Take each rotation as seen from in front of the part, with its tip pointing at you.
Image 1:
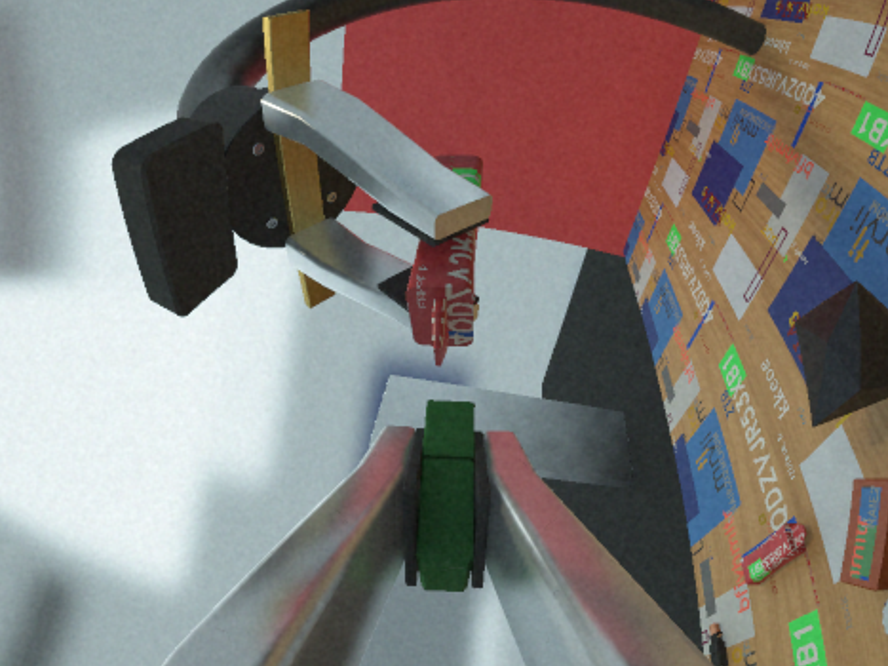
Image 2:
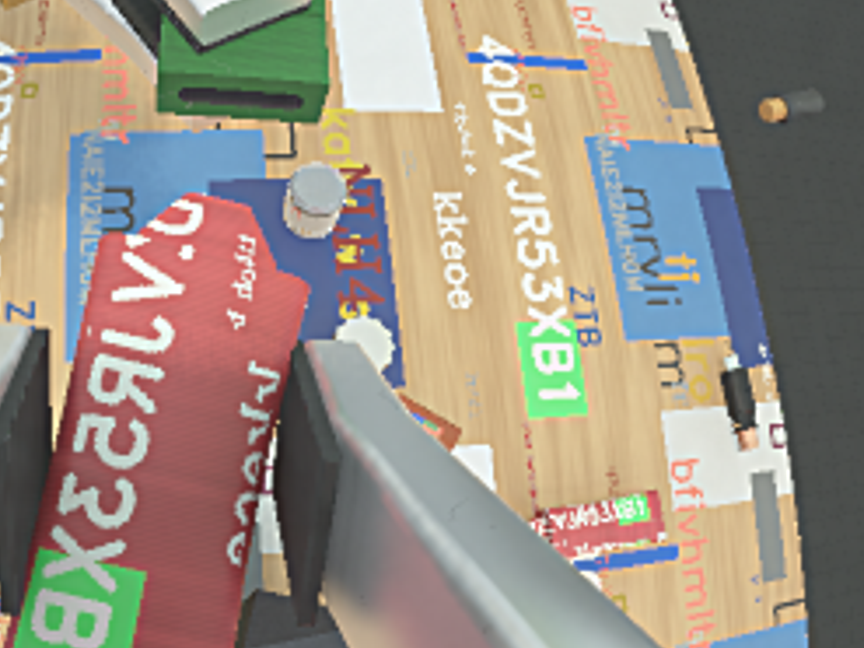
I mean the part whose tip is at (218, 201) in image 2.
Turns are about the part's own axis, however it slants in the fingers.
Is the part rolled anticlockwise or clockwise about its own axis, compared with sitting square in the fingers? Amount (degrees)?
3.6 degrees anticlockwise
